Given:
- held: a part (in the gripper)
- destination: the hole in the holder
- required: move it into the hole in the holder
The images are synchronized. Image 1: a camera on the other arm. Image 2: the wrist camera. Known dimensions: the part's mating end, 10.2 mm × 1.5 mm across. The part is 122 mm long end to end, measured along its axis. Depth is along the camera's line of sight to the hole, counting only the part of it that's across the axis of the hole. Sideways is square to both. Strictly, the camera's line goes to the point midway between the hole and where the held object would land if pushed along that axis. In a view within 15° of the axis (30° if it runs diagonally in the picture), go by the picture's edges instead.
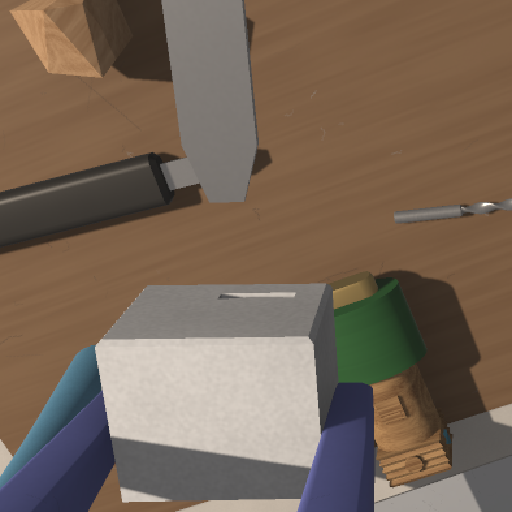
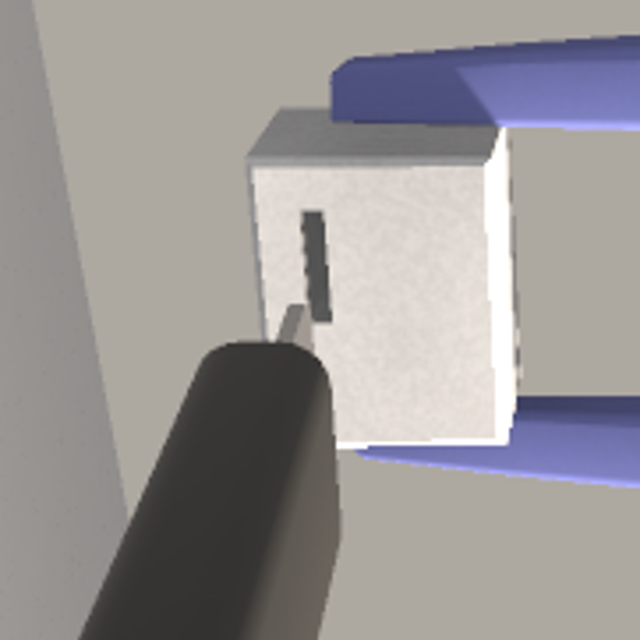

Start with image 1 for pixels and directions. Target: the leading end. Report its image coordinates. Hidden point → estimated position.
[227, 201]
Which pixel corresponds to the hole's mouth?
[257, 295]
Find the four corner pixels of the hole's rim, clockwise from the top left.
[221, 293], [296, 292], [293, 297], [217, 298]
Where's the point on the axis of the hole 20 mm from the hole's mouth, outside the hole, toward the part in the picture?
[243, 159]
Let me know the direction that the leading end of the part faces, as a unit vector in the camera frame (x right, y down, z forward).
[0.00, 0.89, 0.46]
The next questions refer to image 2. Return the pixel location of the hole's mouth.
[315, 267]
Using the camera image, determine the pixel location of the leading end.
[309, 335]
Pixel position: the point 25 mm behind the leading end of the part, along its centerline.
[282, 418]
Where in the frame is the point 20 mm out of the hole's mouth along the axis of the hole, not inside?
[286, 324]
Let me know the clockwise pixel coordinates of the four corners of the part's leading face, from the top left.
[303, 309], [311, 309], [315, 361], [307, 361]
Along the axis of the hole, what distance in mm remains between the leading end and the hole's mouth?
14.4 mm
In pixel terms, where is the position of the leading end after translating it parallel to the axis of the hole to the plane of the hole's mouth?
[328, 294]
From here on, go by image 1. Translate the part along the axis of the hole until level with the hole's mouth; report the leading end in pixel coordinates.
[237, 298]
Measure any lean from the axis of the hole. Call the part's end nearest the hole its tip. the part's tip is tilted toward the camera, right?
no
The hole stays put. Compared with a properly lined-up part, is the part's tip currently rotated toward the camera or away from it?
The tip is rotated 2° away from the camera.
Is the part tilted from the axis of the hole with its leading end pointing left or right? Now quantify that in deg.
0 deg
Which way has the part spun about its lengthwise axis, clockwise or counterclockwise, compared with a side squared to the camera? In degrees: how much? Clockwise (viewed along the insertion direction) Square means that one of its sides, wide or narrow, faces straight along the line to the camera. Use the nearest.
13 deg clockwise
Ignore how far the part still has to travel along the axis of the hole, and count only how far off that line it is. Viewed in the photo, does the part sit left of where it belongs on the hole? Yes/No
Yes
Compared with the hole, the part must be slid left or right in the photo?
Right
